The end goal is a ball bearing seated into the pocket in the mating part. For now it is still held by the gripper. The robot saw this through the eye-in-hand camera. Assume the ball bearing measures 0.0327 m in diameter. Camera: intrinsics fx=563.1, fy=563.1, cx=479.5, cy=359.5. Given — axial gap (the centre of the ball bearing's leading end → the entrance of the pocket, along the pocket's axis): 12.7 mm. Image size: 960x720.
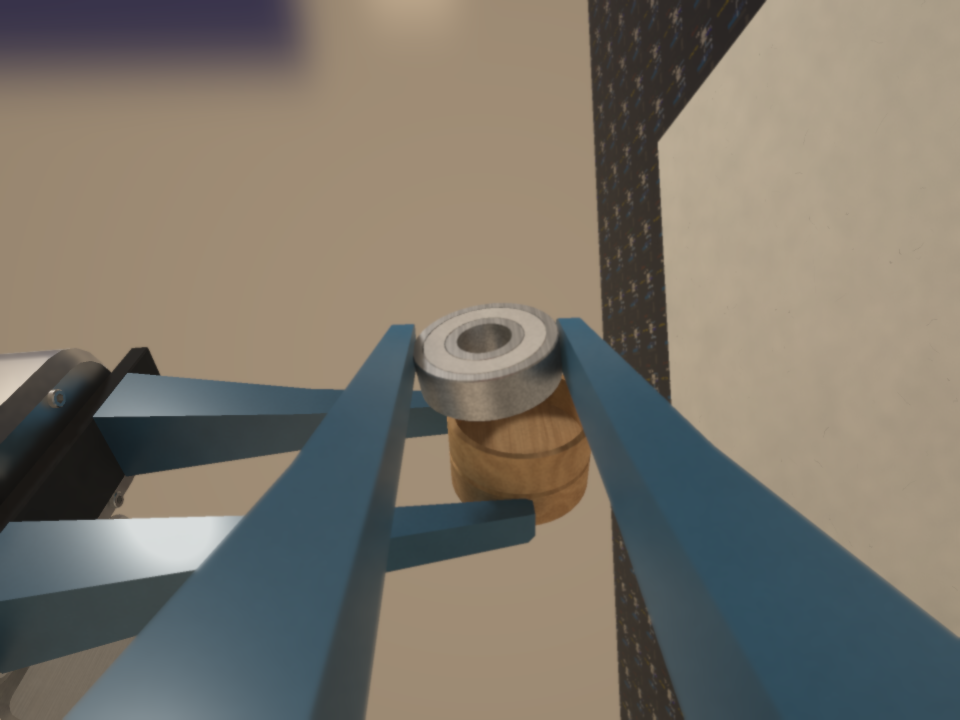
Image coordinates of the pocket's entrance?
(520, 407)

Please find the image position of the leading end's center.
(490, 375)

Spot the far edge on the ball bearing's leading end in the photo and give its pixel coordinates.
(492, 338)

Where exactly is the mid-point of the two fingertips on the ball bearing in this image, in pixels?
(486, 337)

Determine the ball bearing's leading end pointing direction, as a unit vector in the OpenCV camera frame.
[0.16, 0.83, 0.54]

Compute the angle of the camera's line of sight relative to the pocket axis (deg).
51

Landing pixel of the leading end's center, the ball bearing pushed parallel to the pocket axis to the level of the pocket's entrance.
(491, 417)

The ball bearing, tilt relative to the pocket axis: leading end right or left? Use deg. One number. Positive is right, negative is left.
8

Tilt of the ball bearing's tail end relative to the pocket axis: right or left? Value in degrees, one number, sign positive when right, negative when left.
-8

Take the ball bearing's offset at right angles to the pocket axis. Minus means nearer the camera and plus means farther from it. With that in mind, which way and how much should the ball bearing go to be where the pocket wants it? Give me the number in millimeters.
+4.2 mm

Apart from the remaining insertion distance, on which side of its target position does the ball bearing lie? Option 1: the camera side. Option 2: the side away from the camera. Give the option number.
1

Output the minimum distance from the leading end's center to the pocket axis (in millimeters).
8.2
